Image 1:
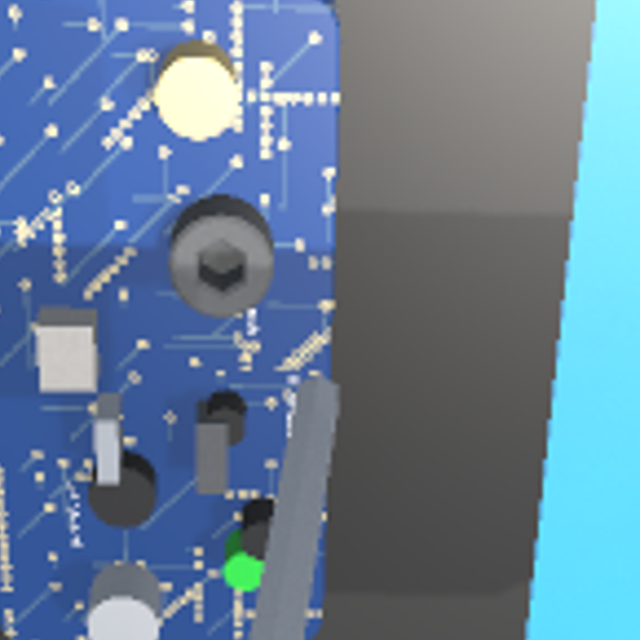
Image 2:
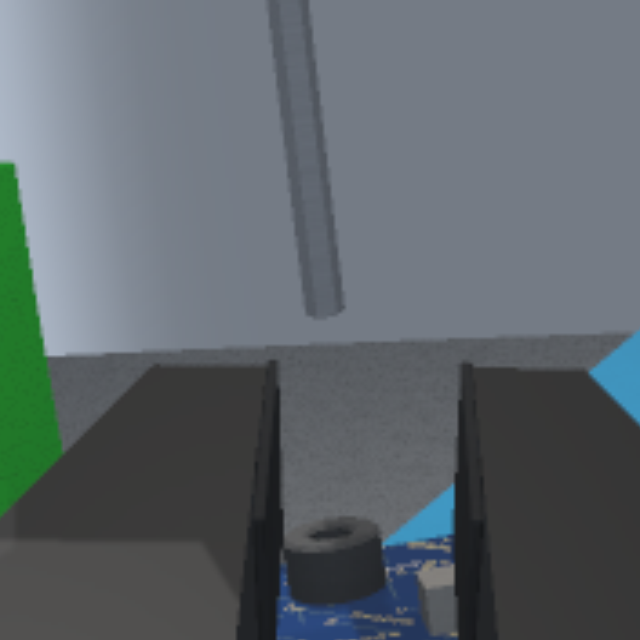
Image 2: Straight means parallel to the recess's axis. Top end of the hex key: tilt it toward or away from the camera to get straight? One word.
away

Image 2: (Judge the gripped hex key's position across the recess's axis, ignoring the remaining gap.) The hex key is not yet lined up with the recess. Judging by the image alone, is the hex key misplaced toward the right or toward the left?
Toward the right

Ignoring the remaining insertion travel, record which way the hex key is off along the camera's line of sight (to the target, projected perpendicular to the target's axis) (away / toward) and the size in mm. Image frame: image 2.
Away, 8 mm
